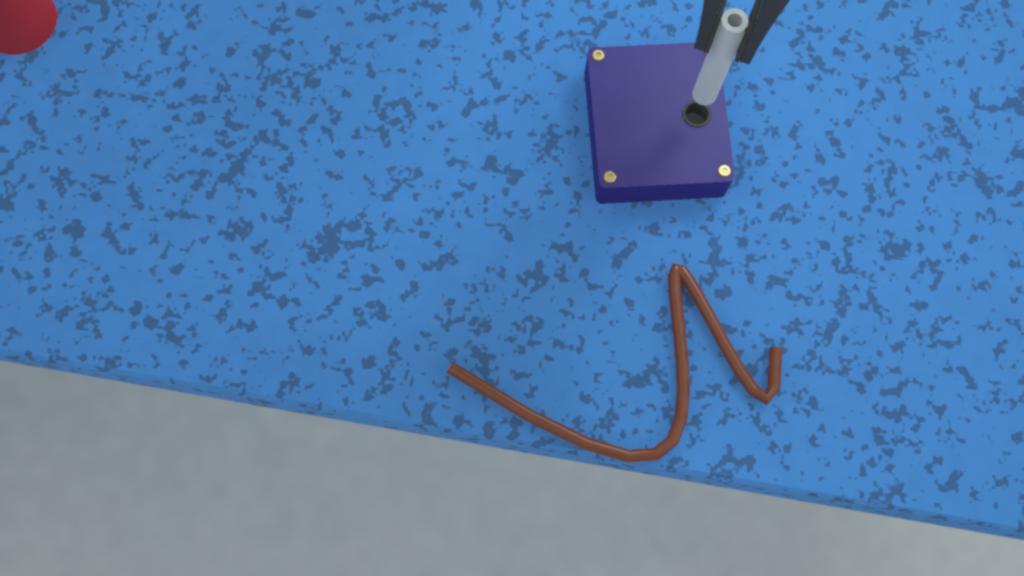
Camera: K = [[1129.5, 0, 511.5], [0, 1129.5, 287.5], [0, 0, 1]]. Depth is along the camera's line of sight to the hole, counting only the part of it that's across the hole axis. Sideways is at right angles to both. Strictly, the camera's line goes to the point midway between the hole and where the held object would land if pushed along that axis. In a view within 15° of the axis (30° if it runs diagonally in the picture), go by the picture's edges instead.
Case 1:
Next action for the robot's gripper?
It's lined up and straight, so push it straight in.
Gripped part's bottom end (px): x=704, y=94
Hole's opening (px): x=696, y=113
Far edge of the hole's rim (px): x=701, y=103
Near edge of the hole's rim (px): x=692, y=123
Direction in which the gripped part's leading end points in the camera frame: [-0.02, 0.28, 0.96]
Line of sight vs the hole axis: 27°
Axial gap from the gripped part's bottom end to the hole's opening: 22.9 mm
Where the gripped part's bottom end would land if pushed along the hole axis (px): x=696, y=113
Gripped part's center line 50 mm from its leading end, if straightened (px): x=724, y=46
